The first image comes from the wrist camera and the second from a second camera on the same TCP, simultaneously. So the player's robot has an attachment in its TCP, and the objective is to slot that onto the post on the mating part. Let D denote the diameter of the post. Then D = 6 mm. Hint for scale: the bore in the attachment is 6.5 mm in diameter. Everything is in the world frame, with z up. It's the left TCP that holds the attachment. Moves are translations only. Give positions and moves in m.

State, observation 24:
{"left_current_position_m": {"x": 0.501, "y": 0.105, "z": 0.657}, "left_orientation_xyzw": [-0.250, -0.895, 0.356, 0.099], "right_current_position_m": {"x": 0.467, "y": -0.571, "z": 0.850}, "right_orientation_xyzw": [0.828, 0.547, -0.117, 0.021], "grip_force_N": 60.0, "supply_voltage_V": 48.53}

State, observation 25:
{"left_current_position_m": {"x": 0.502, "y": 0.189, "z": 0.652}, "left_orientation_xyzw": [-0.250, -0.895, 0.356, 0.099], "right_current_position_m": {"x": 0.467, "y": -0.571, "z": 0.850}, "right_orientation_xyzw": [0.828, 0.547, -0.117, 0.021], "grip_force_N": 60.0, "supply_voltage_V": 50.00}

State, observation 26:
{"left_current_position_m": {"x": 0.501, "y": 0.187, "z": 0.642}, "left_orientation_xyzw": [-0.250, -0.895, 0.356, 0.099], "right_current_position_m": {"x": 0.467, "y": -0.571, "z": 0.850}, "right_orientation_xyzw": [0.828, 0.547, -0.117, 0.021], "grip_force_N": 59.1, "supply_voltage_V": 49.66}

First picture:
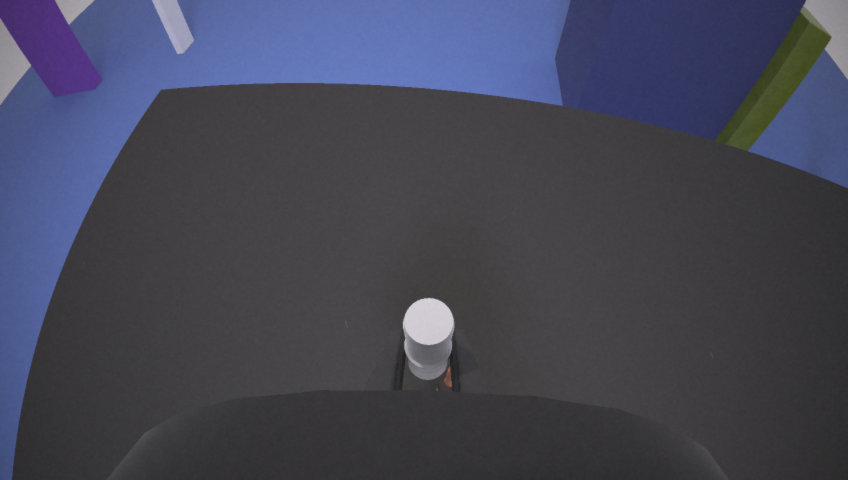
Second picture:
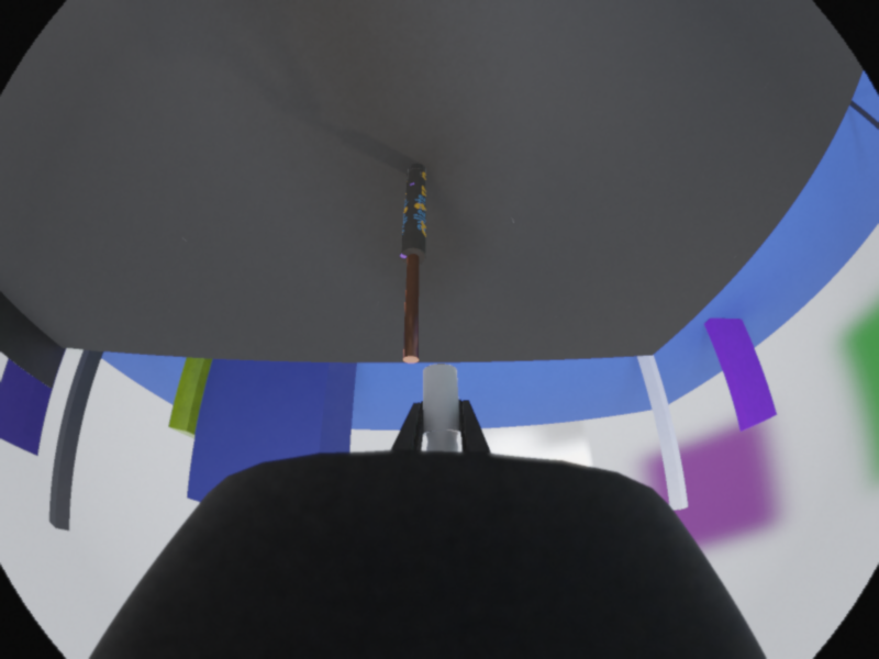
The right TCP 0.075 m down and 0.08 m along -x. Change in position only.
{"x": -0.080, "y": 0.000, "z": -0.075}
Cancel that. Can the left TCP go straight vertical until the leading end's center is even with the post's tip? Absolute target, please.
{"x": 0.501, "y": 0.187, "z": 0.636}
